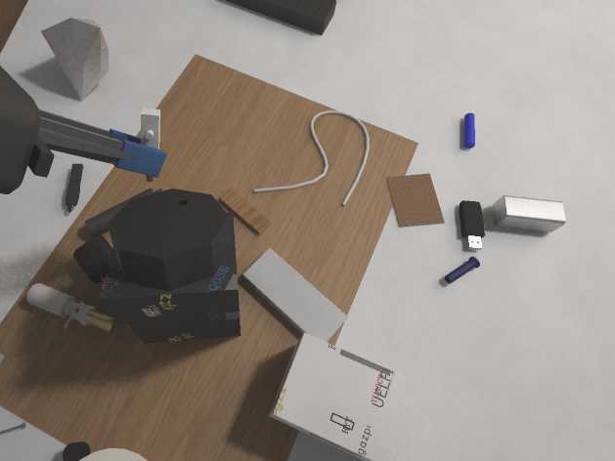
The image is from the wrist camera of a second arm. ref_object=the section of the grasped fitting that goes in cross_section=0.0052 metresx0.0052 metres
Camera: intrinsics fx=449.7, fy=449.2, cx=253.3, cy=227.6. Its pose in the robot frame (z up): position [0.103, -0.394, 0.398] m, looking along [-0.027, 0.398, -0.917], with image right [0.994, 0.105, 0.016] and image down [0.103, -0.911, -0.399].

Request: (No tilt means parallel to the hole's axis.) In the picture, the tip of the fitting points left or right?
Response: left
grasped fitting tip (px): (150, 179)

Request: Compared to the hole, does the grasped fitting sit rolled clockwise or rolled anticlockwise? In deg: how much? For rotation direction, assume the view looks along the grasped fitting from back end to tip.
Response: Can't tell exactly from this view: somewhere between 5.0 degrees clockwise and 50.0 degrees anticlockwise. I'd look again from closer, or from another side.
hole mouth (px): (182, 202)
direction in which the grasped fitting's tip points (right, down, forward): [-0.14, 0.79, 0.59]
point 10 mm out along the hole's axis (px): (180, 189)
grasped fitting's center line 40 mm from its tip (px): (150, 124)

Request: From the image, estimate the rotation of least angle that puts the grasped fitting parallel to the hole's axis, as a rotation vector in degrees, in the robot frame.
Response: [0, -8, 5]

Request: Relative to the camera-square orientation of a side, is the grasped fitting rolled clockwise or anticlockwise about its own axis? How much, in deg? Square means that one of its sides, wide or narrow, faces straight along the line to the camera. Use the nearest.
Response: Hard to tell from this view: somewhere between 35.0 degrees clockwise and 20.0 degrees anticlockwise. A closer look or another angle would help.
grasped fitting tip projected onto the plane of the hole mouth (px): (151, 189)

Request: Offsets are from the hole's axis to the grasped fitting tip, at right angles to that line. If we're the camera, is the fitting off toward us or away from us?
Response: away from us

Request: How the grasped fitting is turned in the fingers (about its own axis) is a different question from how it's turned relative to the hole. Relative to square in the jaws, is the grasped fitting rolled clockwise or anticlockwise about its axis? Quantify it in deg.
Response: Hard to tell from this view: somewhere between 43.0 degrees clockwise and 11.0 degrees anticlockwise. I'd look again from closer, or from another side.
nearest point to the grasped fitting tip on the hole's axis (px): (181, 192)

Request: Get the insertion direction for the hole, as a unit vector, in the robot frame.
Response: [0.09, -0.50, -0.86]

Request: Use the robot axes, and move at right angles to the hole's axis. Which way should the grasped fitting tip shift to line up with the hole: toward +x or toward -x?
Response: +x
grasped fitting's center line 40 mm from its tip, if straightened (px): (139, 124)
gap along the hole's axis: 7 mm
